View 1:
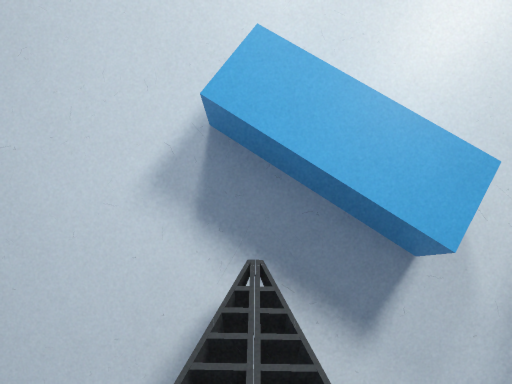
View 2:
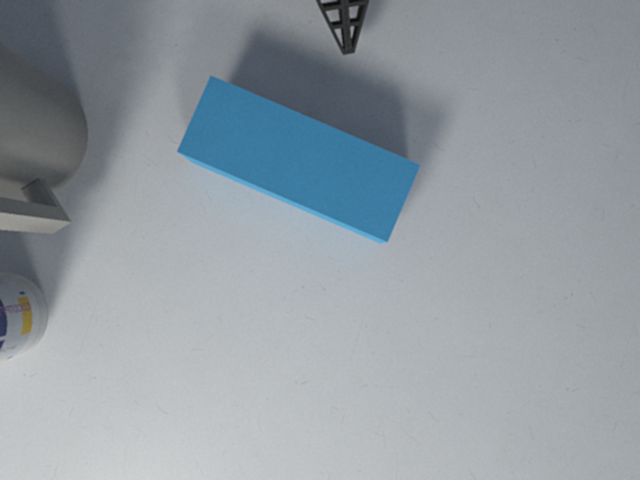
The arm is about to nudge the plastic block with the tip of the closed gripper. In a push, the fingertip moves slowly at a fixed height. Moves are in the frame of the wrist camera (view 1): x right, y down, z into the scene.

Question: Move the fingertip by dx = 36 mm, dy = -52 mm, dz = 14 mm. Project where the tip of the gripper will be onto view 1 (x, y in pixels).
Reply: (333, 147)

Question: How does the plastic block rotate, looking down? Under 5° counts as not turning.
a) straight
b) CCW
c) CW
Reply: a

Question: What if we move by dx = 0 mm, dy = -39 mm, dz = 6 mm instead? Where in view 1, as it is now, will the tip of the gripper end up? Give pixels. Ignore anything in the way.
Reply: (255, 173)

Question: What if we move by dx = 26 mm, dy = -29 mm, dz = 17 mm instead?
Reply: (310, 198)
